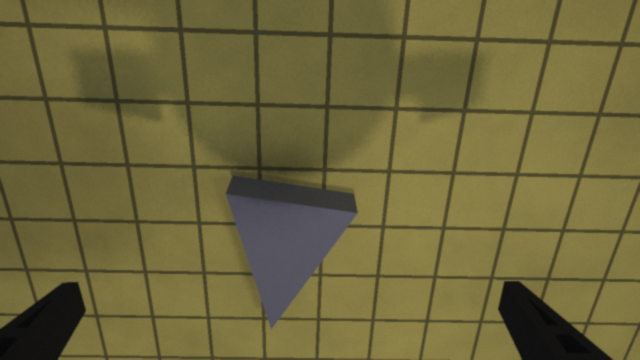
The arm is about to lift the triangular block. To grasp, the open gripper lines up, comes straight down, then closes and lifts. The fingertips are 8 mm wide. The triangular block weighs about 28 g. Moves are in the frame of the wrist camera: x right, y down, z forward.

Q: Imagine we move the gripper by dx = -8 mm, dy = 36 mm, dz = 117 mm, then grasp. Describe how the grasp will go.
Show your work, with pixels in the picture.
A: Open fingertips: [190, 307] and [390, 307]
Their height above the table: 4 mm
Way in: clear.
The fingers overlap it by 13 mm from their tips.
Width at the pads: 4 mm
Once gripped, the pads press on it about 20° from head-on.
Weight: about 28 g
Center of mass: [285, 238], 42 mm horizontally from the middle of where it's gripped
The pads can hold that.
Answer: It's held firmly, and lifts cleanly.

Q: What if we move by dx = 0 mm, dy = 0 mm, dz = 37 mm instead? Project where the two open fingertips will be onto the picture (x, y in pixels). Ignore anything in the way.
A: [143, 266] and [454, 265]

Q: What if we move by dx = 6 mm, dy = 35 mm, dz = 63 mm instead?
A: [189, 346] and [450, 344]

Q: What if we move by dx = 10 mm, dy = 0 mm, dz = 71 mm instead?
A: [203, 249] and [453, 249]

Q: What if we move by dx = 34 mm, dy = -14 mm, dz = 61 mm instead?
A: [262, 216] and [526, 216]

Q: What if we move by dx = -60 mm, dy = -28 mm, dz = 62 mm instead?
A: [9, 177] and [274, 177]

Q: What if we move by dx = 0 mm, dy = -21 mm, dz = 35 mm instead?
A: [141, 199] and [456, 199]

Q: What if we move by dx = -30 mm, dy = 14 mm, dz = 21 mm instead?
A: [15, 328] and [366, 326]
